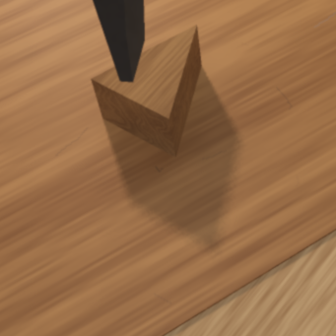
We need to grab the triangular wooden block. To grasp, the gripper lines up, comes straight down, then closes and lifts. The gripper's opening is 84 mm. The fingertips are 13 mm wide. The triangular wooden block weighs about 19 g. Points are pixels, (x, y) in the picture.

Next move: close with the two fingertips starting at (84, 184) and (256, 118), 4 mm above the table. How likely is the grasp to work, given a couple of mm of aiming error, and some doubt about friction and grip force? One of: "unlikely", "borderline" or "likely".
borderline
